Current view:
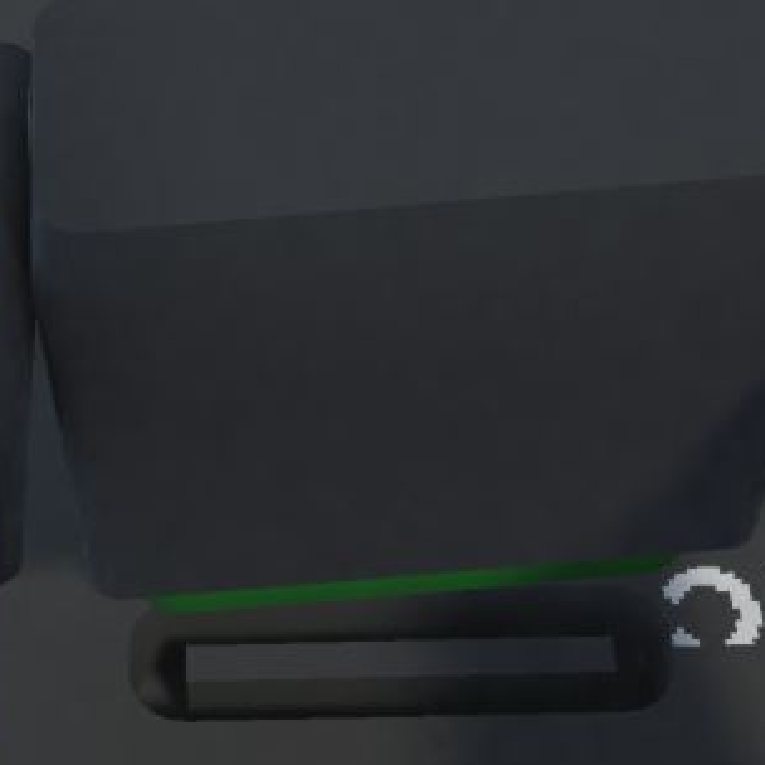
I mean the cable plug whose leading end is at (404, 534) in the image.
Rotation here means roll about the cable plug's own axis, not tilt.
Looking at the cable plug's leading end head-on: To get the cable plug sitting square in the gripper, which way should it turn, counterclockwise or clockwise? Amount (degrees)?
counterclockwise, 4°
